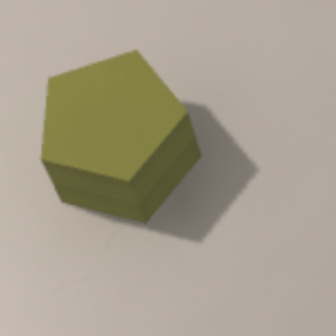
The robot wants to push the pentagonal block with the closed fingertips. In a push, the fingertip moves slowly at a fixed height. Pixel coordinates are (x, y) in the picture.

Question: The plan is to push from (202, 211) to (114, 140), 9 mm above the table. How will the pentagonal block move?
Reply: It slides along with almost no turn.
